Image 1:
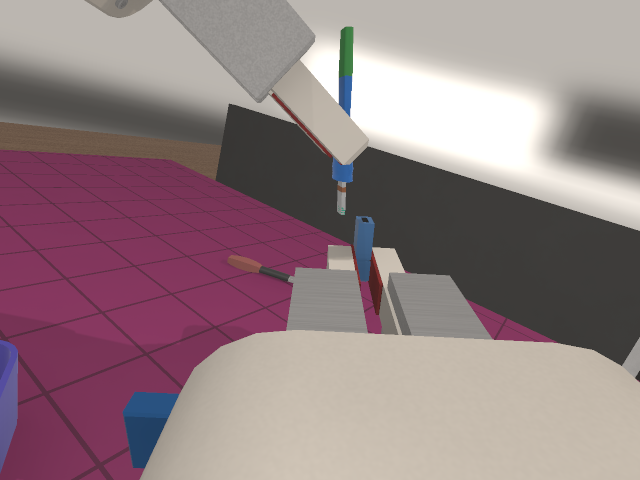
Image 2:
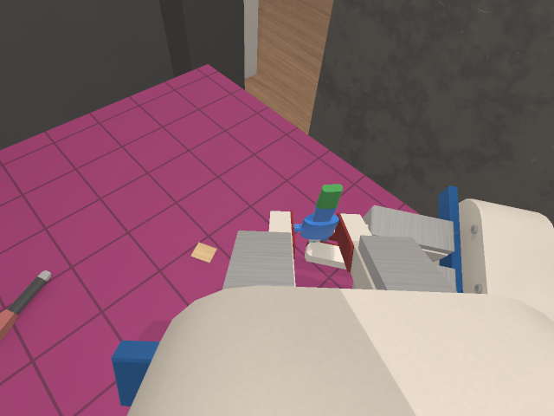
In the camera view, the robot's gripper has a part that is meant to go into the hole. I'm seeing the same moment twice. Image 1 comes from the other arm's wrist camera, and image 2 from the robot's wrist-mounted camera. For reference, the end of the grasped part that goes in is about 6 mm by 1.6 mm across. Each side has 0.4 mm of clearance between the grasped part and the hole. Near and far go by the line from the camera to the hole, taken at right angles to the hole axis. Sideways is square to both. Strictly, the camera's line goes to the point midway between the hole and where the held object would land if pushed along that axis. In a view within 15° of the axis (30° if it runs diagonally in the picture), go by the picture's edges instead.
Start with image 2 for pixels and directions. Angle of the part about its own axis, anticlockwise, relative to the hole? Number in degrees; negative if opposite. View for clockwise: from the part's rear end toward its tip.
12

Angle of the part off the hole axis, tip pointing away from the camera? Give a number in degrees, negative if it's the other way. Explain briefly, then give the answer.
If it were straight, the part would be seen about 21° from end-on
It's seen about 18° from end-on
Its rear end leans 21 - 18 = 3° nearer to the camera, so its tip points further from the camera
So: 3

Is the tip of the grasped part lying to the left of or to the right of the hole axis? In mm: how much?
1.4 mm left

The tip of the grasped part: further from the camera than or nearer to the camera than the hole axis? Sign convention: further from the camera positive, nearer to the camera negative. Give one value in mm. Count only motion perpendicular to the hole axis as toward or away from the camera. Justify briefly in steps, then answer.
Image 2: tip at [313, 241], hole at [321, 227]
Image 1: tip at [340, 213], hole at [365, 219]
Let g be the gap along the axis, d the offset away from image 2's camera, and s the offset to the right in image 2
s ≈ -1.4 mm
In image 2 it looks -8.4 mm out along the axis: 0.4 g + 0.92 d + 0.01 s = -8.4
In image 1 it looks 1.8 mm out along the axis: 0.97 g - 0.02 d - 0.25 s = 1.8
Solving: g = 1.3 mm, d = -9.7 mm
So: -9.7
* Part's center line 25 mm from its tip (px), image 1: [343, 147]
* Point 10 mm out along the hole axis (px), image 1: [367, 194]
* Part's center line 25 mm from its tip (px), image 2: [319, 225]
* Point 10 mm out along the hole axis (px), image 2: [324, 220]
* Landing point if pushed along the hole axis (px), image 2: [313, 241]
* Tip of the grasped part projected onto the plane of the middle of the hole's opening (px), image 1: [340, 216]

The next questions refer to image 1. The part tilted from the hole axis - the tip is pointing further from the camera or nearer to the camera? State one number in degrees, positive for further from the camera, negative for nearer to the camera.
-1
